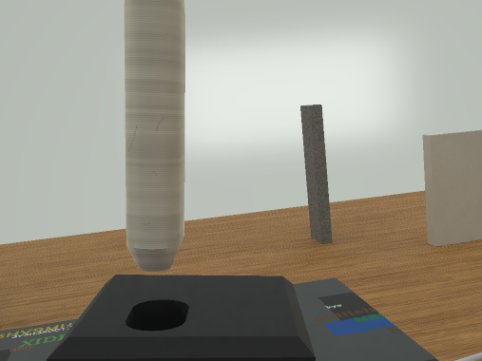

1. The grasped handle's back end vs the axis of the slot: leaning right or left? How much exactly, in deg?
0°
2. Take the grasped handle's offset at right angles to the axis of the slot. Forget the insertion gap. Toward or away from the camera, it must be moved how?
Away from the camera
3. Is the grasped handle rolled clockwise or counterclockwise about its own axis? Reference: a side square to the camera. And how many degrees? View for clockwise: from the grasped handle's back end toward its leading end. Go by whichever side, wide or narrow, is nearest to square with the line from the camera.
Clockwise, 7°
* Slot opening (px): (158, 314)
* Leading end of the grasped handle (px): (156, 264)
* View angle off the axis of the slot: 72°
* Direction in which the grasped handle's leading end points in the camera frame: [-0.04, 0.99, 0.16]
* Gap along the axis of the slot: 9 mm
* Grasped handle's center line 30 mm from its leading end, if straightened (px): (156, 63)
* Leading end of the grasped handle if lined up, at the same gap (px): (158, 260)
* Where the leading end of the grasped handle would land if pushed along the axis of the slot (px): (156, 320)
